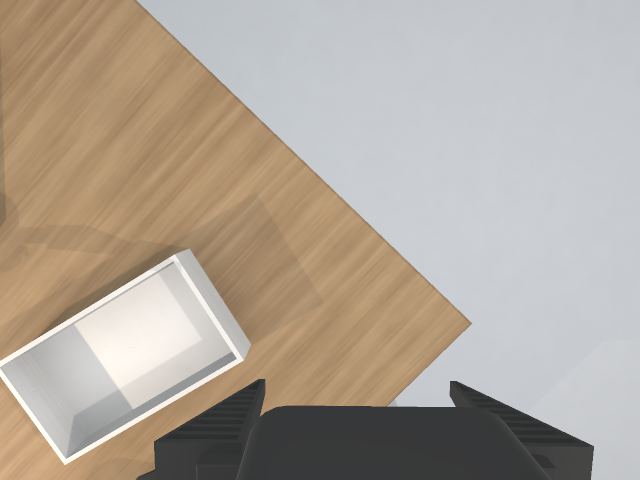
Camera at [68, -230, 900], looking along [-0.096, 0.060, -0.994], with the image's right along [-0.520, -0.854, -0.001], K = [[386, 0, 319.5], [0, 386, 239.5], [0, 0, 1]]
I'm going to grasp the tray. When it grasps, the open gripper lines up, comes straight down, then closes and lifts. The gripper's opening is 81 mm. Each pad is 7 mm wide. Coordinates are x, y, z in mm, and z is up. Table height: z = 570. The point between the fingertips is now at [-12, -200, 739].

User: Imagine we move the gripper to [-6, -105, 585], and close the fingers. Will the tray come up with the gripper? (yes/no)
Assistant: yes

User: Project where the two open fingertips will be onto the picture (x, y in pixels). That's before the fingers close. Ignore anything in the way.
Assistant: [192, 347] and [288, 348]
